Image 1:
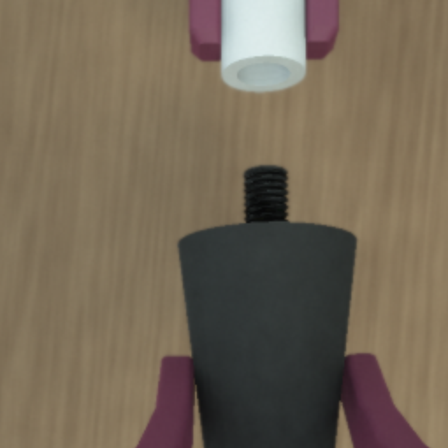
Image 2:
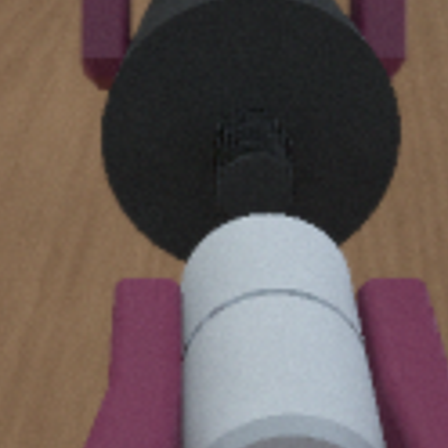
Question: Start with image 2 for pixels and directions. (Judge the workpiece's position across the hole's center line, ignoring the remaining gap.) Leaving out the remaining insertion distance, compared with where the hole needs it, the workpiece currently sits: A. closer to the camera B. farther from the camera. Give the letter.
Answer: A
